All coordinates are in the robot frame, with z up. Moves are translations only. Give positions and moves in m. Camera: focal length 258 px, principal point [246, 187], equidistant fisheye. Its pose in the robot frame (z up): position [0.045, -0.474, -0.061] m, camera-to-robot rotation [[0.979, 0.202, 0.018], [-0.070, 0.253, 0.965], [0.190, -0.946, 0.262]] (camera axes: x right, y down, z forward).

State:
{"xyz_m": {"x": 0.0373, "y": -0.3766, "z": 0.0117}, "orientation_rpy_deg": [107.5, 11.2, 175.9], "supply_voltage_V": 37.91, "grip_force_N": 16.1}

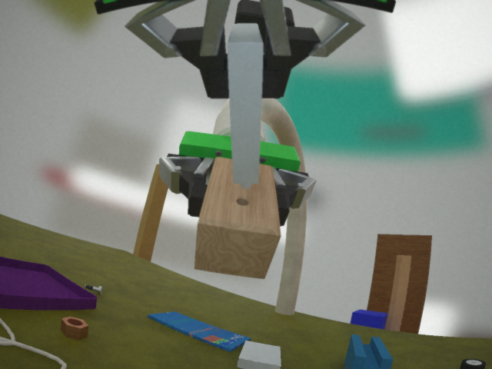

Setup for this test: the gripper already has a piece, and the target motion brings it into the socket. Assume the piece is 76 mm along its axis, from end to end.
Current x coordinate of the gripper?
0.0373 m
